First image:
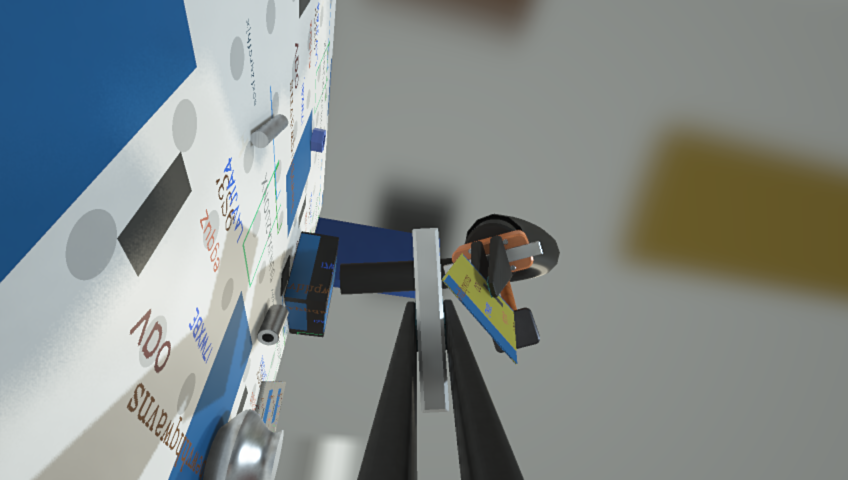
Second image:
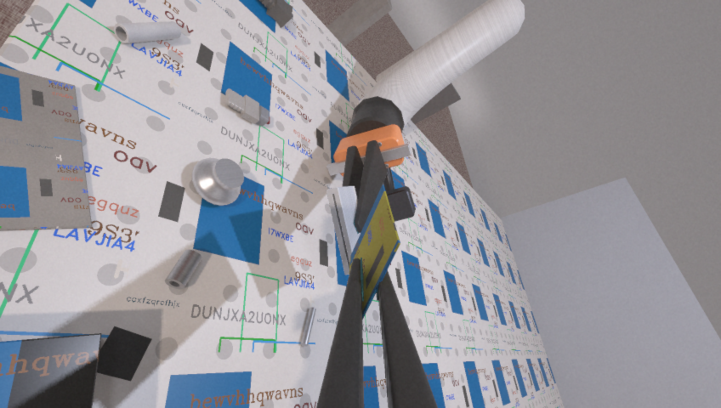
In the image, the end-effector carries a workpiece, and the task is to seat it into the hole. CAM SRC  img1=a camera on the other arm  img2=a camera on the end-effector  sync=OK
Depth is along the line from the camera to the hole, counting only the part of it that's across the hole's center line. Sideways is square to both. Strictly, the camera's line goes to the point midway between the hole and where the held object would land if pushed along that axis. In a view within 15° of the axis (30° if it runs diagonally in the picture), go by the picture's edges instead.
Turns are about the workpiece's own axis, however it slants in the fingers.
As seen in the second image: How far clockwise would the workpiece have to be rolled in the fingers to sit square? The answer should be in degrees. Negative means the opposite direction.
-26
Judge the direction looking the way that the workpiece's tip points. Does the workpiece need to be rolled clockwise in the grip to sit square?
no
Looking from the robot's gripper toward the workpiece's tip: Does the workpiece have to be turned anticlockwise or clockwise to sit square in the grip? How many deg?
26° anticlockwise
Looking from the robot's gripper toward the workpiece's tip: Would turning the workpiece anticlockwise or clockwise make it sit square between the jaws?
anticlockwise
